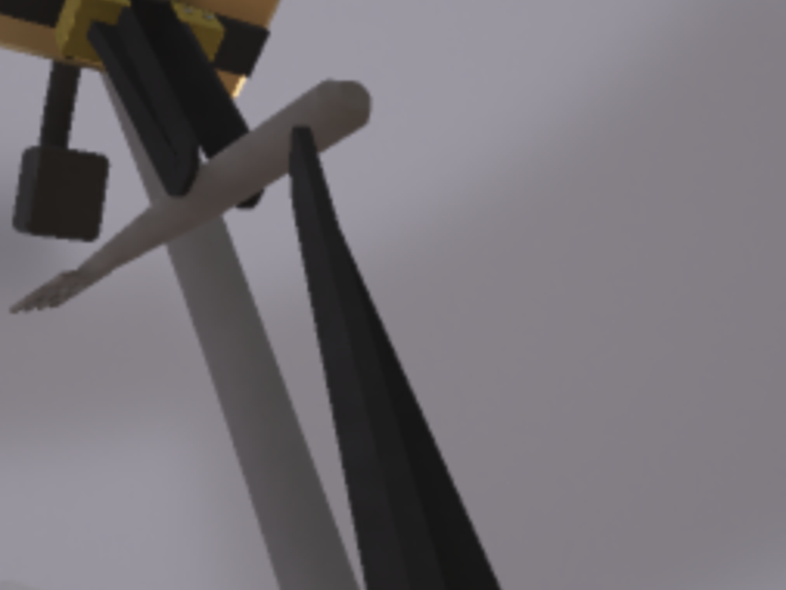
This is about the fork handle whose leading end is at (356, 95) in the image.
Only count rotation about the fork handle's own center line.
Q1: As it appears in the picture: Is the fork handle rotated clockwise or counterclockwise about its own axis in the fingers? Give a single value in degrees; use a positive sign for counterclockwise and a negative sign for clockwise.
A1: 16.7

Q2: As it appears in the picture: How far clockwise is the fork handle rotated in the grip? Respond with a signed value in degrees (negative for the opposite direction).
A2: -16.7

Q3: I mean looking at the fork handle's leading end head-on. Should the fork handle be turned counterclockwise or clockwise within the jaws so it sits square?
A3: Clockwise

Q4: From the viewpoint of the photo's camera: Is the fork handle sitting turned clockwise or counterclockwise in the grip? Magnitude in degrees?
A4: Counterclockwise, 16.7 degrees
